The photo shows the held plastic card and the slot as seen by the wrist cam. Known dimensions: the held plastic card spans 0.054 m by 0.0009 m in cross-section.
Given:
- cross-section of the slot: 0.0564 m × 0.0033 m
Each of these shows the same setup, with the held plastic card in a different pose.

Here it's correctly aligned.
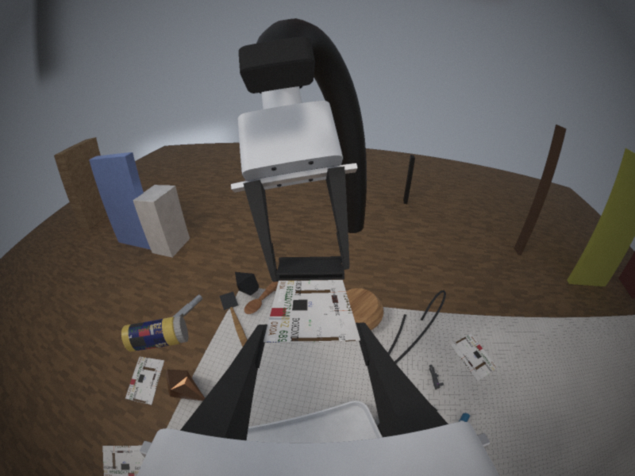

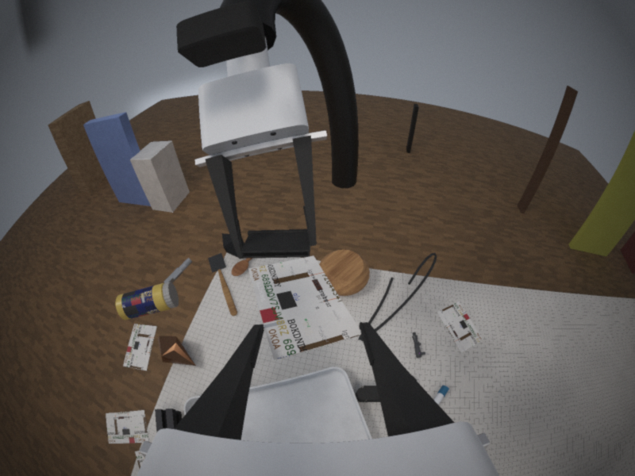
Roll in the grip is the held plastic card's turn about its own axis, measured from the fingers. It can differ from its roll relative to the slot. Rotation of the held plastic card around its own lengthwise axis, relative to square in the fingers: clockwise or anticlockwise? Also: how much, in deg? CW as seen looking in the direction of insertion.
Clockwise, 1°
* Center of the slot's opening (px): [274, 254]

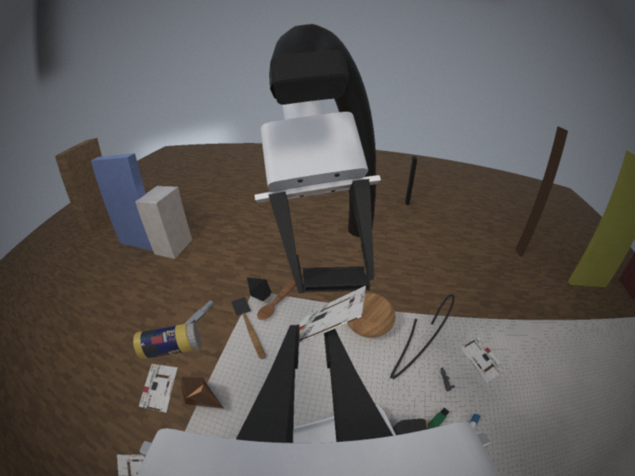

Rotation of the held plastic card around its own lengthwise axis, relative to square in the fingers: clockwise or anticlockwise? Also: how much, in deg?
Anticlockwise, 26°
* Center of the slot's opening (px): [337, 288]

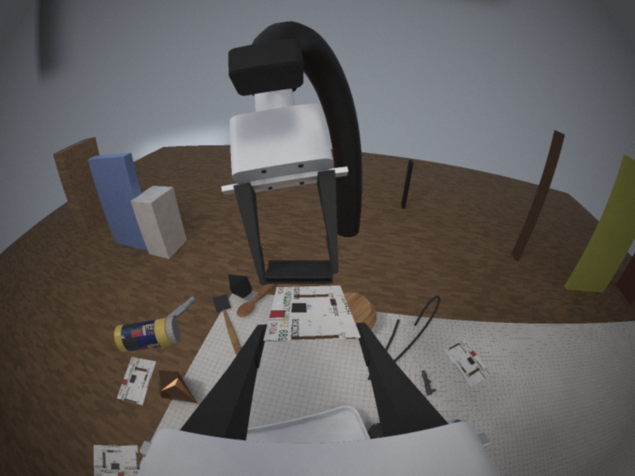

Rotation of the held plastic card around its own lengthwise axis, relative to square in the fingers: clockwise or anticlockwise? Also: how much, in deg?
0°
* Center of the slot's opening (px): [298, 280]
